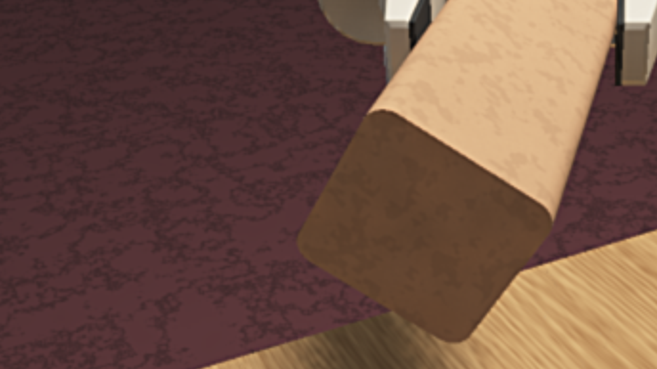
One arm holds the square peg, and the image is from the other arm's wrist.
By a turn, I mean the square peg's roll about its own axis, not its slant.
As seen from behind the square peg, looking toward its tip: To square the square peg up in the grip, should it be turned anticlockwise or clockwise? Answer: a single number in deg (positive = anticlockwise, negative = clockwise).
-32
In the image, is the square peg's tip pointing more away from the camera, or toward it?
Toward
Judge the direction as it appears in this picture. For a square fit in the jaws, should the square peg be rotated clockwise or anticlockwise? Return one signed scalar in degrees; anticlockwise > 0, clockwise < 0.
32
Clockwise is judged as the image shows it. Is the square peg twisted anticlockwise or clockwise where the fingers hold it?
Clockwise
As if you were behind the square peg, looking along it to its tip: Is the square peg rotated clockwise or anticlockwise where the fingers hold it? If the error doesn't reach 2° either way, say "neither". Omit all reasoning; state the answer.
Anticlockwise
